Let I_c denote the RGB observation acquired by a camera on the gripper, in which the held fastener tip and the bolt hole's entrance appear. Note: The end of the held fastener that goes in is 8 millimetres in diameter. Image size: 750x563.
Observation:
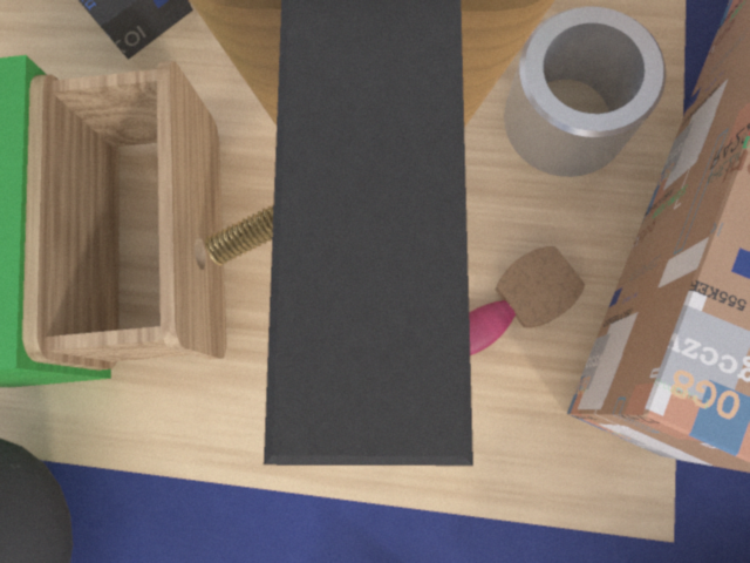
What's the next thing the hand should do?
Tilt the held fastener's rear end 20 degrees toward the bottom of the picture and 7 degrees further from the camera, pivoting on its leading end. Then guide it straight in.

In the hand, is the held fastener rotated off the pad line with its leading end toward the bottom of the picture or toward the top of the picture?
down

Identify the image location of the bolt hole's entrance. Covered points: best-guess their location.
(200, 253)

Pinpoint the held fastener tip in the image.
(213, 251)

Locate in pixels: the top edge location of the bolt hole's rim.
(198, 236)

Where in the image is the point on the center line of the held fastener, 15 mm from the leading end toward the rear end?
(265, 225)

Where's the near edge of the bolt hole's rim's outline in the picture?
(195, 253)

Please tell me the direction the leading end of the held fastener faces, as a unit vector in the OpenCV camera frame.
[-0.89, 0.42, 0.17]

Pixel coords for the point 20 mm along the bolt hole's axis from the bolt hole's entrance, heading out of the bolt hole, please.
(280, 245)

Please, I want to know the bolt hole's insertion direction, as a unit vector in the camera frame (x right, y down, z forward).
[-1.00, 0.09, 0.03]

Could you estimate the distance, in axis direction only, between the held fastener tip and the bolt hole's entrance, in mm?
3 mm

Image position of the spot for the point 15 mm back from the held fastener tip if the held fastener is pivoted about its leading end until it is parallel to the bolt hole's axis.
(273, 245)

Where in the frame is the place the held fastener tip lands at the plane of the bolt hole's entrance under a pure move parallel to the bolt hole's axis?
(200, 253)

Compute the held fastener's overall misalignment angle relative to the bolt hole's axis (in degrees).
21 degrees
